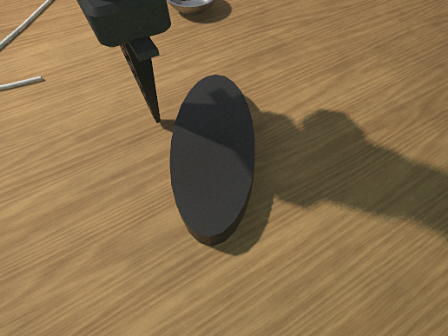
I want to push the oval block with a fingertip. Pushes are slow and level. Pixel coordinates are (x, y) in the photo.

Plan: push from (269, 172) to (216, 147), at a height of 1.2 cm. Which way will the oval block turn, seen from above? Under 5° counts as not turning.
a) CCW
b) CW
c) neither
c
